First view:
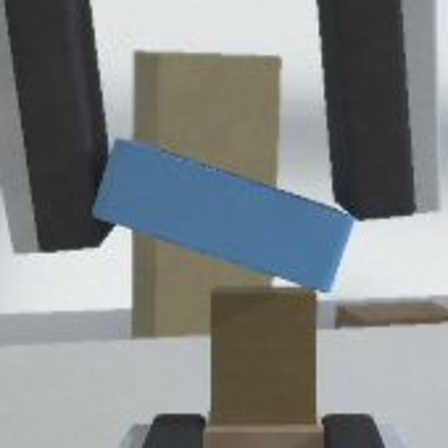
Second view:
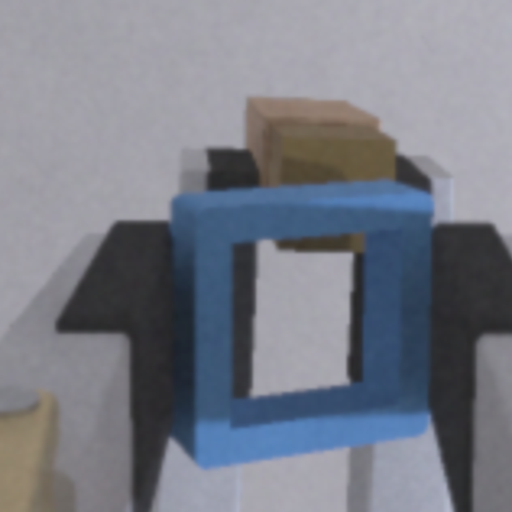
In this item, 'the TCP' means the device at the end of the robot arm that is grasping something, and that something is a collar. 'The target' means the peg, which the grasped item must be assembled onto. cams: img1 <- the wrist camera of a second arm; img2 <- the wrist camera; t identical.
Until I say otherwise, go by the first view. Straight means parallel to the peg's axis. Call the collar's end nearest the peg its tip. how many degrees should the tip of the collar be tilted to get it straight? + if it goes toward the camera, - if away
+2°
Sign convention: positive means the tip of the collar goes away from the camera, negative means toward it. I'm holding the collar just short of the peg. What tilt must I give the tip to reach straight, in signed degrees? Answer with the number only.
-2
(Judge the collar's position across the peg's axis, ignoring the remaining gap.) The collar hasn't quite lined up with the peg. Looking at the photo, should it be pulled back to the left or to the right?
It should be pulled back to the right.
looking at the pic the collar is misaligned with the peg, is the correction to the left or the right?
to the right
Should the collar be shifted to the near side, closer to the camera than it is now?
No
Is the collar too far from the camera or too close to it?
Too close to the camera, by 11.5 mm.
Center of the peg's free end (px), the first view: (263, 289)
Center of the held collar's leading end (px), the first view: (212, 245)
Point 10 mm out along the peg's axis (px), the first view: (263, 212)
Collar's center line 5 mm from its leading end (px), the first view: (225, 205)
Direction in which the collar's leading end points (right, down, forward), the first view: [-0.32, 0.94, 0.13]
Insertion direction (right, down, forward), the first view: [0.00, 0.99, 0.11]
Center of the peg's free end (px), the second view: (337, 195)
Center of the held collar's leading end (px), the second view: (285, 307)
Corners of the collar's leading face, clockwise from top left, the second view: (168, 193), (396, 178), (391, 410), (168, 442)
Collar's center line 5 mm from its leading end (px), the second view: (303, 318)
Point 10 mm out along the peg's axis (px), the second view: (348, 208)
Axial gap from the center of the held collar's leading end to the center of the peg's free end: 6.2 mm
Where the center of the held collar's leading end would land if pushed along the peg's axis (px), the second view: (280, 295)
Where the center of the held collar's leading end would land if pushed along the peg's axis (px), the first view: (213, 297)
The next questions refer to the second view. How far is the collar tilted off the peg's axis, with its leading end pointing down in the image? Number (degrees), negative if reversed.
-2
